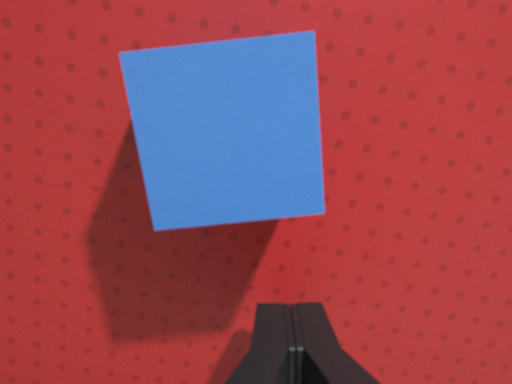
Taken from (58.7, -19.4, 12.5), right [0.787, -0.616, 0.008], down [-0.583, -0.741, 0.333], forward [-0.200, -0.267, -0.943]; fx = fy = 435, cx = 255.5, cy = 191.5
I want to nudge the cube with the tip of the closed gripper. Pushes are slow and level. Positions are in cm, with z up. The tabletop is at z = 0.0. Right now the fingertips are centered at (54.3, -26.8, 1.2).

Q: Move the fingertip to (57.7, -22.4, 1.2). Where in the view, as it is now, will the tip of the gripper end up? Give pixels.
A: (294, 154)

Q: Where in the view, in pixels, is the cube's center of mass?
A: (232, 121)

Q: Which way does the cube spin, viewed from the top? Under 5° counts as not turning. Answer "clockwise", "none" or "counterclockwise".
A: counterclockwise
